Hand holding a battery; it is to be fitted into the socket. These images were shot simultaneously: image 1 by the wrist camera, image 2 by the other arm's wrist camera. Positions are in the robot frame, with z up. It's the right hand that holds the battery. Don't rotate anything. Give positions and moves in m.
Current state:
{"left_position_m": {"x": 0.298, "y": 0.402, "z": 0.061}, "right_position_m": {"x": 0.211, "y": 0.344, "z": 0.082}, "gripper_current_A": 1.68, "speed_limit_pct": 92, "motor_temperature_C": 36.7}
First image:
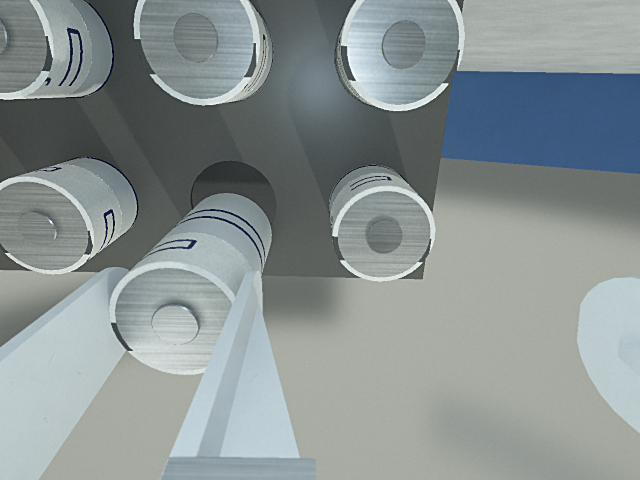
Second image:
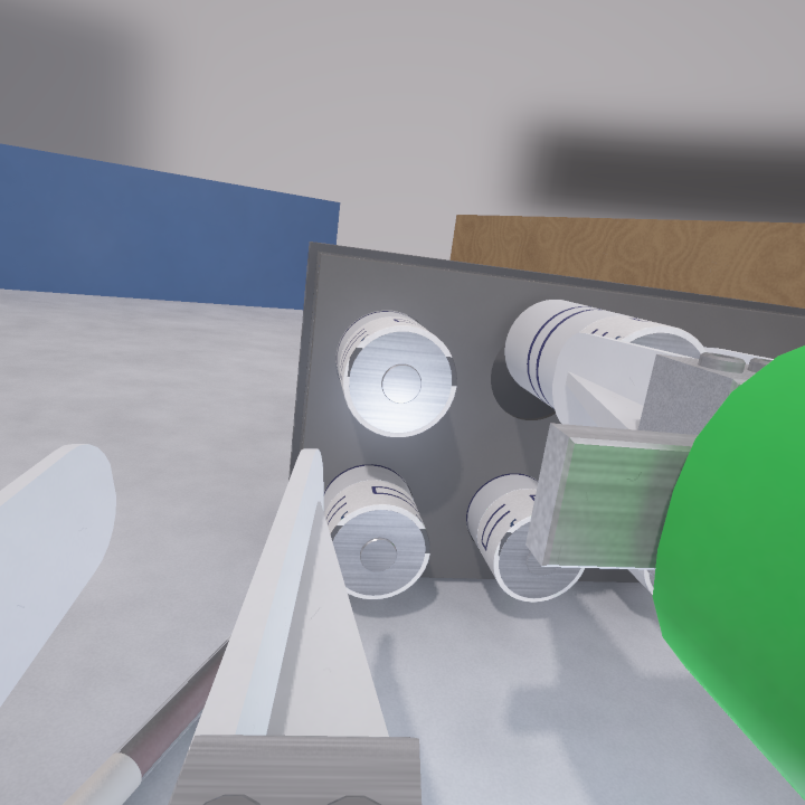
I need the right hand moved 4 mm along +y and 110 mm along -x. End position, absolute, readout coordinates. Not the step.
{"x": 0.101, "y": 0.348, "z": 0.082}
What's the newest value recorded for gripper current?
1.68 A
